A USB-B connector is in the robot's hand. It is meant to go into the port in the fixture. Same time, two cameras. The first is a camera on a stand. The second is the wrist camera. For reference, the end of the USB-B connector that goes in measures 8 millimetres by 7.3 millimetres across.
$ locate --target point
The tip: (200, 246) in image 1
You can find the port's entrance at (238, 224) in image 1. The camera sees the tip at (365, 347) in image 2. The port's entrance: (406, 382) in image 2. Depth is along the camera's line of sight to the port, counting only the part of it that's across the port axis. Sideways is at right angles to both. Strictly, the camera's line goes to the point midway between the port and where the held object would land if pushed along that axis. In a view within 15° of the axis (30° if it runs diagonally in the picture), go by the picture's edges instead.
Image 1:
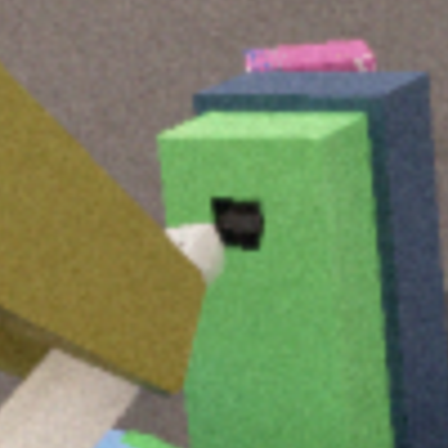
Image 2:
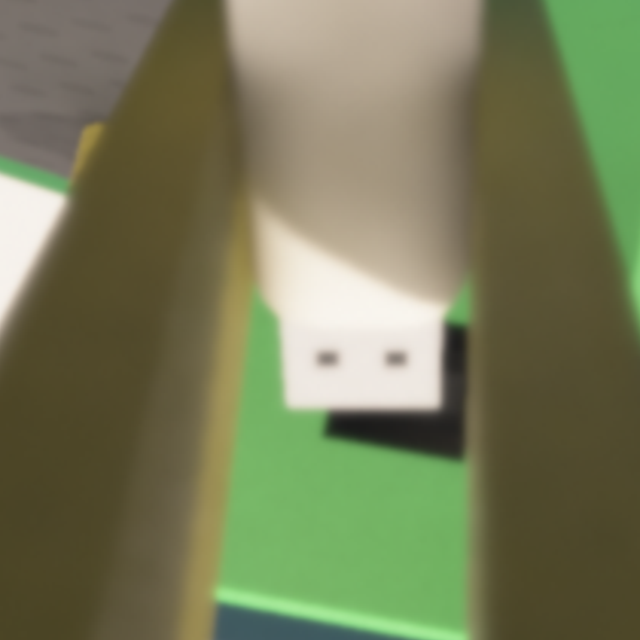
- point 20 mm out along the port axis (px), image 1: (174, 260)
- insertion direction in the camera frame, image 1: [0.37, -0.27, 0.89]
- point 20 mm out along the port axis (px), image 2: (344, 324)
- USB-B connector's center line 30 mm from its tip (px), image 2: (358, 38)
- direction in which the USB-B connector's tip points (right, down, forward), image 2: [-0.07, 0.64, 0.77]
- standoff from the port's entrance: 12.4 mm
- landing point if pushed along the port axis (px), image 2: (403, 381)
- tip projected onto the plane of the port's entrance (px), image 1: (239, 224)
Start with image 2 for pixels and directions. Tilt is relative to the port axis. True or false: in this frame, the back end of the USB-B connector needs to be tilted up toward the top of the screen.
False
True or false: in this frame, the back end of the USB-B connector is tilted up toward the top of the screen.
True
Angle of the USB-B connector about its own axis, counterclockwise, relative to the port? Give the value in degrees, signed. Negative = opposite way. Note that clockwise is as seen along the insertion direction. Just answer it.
12
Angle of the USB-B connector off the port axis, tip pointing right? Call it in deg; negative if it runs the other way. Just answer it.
-8
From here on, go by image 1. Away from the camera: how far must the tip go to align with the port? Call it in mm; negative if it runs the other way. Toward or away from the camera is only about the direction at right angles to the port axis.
0.2
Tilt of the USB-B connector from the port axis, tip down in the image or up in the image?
up
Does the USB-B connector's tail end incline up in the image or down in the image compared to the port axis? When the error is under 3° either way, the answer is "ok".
down
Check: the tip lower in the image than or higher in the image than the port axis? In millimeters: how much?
lower, 0.1 mm
